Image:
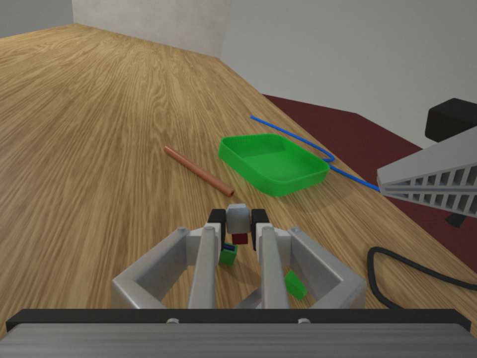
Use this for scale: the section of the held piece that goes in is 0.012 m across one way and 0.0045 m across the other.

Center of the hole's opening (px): [227, 246]
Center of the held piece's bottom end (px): [240, 242]
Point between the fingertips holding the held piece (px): [238, 221]
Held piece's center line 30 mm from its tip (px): [237, 210]
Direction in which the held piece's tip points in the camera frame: [0.07, 0.89, 0.45]
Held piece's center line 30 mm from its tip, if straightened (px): [251, 213]
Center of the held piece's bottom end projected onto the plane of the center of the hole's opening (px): [236, 254]

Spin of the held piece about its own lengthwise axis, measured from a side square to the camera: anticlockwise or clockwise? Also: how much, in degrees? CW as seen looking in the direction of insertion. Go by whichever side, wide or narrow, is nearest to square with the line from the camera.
Clockwise, 3°

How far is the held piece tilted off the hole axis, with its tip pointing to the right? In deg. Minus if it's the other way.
+19

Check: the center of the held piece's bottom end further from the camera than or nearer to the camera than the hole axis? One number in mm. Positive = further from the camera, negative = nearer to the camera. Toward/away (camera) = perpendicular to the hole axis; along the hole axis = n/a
-4

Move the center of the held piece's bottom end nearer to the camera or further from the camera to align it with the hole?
Further

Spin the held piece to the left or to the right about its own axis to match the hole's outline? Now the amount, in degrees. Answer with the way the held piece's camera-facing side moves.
Left, 6°

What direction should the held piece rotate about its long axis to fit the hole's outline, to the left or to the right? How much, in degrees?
Left, 6°
